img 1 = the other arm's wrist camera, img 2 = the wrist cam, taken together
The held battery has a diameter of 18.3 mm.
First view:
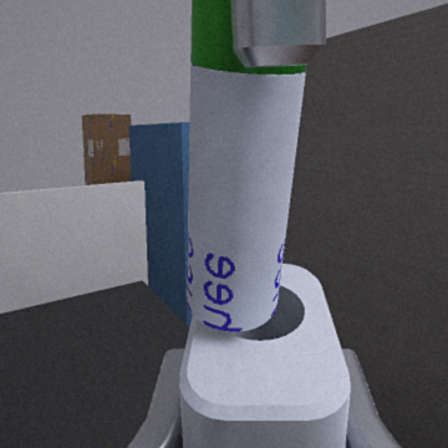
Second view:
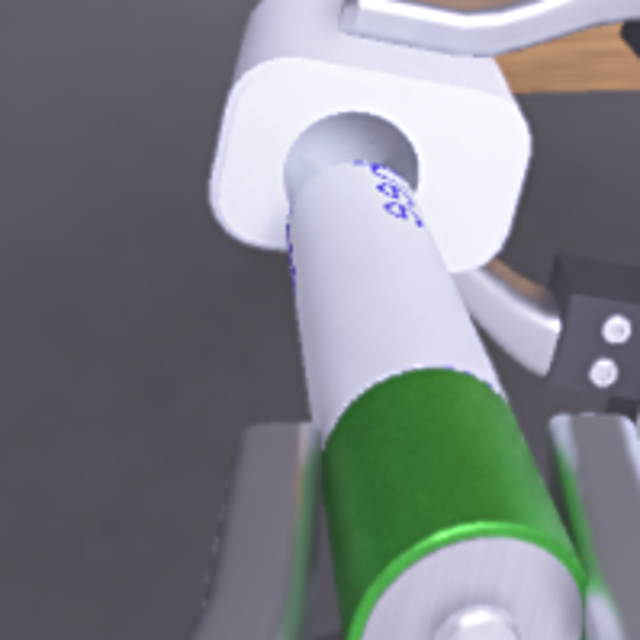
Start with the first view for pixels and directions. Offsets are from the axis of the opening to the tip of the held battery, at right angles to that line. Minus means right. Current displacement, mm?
5.5 mm
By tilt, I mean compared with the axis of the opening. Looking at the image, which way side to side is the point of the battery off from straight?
Left
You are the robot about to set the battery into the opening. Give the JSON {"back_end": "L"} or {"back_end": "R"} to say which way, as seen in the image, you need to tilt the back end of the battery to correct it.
{"back_end": "L"}
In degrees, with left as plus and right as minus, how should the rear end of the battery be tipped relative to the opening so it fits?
+4°
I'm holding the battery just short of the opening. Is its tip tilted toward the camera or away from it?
Away from the camera.
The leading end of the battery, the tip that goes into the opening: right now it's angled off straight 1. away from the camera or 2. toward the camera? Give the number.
1
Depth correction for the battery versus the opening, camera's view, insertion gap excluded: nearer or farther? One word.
farther
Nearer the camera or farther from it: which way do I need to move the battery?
Farther from it.
